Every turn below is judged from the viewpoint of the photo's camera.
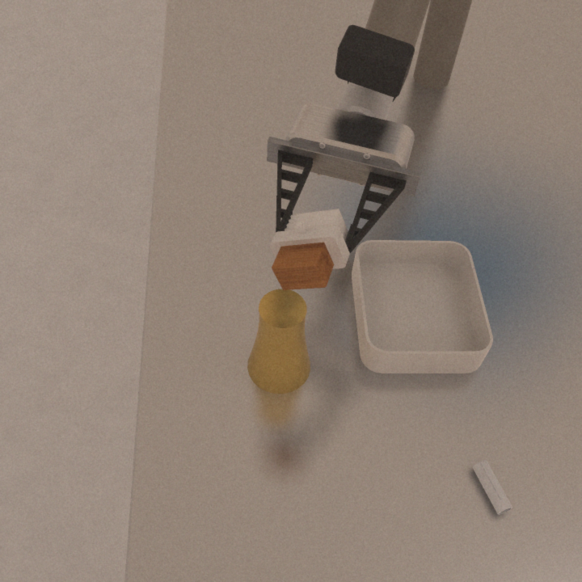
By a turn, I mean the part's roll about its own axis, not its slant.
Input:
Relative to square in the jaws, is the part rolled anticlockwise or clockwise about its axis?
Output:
anticlockwise
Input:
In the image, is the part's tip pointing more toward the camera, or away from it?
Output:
toward
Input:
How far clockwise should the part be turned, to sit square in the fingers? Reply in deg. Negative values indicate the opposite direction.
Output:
26
